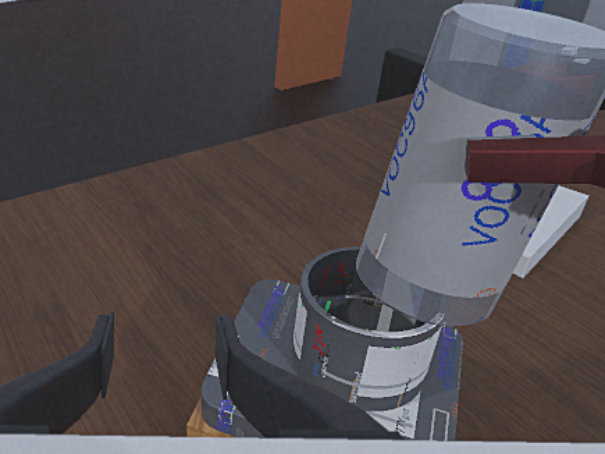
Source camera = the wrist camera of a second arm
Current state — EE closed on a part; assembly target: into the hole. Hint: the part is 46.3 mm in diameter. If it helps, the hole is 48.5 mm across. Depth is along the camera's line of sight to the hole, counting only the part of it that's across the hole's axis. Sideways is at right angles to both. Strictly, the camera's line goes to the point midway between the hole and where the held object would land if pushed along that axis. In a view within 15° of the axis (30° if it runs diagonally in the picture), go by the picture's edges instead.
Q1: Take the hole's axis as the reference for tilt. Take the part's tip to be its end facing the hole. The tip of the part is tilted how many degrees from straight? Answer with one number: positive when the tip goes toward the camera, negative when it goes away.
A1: +5°

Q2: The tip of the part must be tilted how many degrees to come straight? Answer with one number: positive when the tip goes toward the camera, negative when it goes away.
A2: -5°

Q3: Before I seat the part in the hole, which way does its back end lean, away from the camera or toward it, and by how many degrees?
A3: Away from the camera, by 5 degrees.

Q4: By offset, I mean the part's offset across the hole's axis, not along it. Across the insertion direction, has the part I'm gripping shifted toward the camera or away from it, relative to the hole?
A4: It has shifted toward the camera.

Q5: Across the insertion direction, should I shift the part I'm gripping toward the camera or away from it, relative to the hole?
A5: I should shift it away from the camera.

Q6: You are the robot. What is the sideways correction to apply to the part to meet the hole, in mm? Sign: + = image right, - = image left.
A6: -15.7 mm

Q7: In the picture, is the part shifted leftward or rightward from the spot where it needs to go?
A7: It's shifted rightward.

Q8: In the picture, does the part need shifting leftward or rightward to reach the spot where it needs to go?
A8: It needs shifting leftward.

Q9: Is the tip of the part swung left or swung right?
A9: It's swung left.
